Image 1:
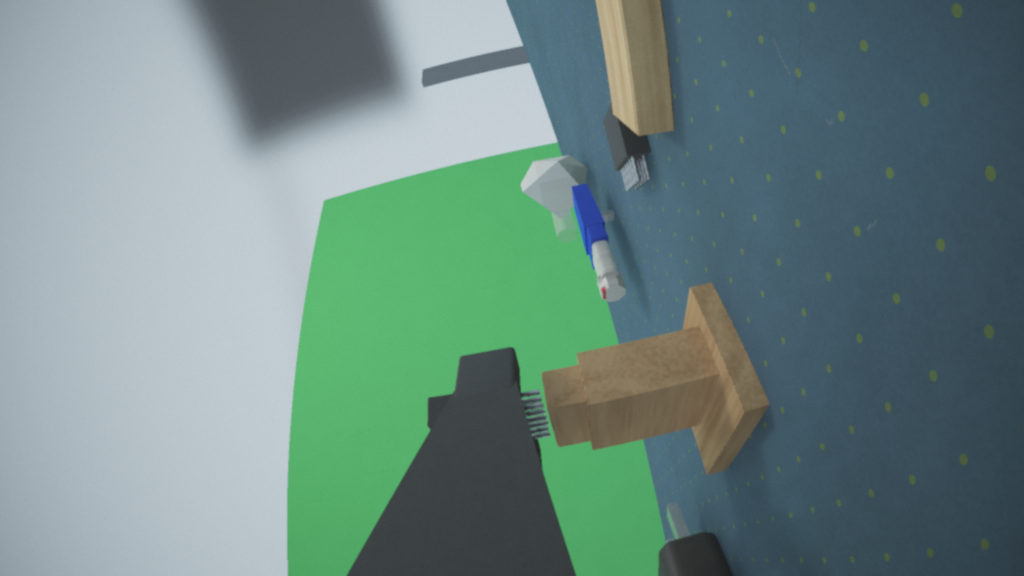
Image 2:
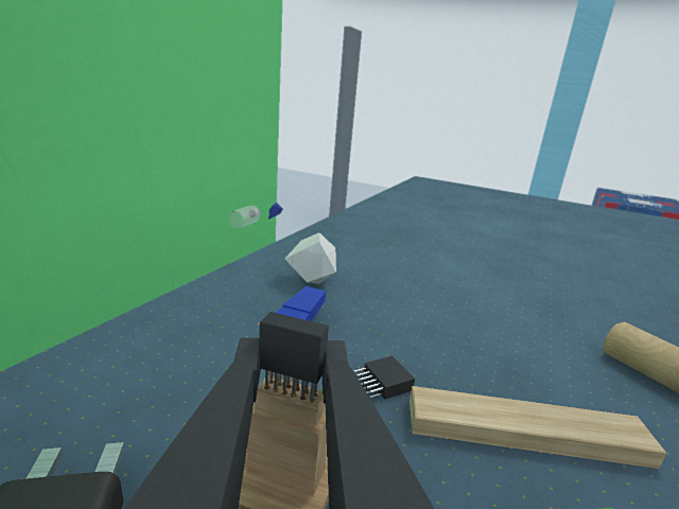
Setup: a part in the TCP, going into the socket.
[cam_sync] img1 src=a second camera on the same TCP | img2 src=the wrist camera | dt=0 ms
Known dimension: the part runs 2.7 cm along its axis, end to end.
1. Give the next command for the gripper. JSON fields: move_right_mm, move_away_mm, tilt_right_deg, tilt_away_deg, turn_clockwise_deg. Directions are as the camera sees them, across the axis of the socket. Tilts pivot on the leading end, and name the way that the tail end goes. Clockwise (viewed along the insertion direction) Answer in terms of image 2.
{"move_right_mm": 0.1, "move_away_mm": 0.2, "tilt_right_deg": 0, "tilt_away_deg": 0, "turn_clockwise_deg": 0}
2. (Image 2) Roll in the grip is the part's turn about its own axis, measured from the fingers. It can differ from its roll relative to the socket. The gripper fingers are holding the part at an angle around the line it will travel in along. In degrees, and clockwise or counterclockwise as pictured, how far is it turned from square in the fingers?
21.3 degrees, clockwise
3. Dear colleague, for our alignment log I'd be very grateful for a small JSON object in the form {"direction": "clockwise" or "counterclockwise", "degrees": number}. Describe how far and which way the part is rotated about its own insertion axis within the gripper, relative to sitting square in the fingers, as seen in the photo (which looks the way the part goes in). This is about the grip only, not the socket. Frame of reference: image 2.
{"direction": "clockwise", "degrees": 21.3}
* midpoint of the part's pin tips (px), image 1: [545, 414]
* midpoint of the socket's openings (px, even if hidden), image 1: [549, 412]
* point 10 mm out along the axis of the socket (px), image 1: [511, 419]
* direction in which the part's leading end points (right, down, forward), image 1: [0.98, -0.20, -0.08]
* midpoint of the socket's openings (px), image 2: [291, 390]
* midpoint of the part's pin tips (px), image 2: [290, 388]
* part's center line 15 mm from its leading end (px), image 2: [292, 353]
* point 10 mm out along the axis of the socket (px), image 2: [292, 368]
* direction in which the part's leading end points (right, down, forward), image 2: [-0.09, 0.93, 0.36]
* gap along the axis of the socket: 1 mm
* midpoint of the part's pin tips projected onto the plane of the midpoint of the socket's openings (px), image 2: [290, 391]
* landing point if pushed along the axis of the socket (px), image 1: [550, 413]
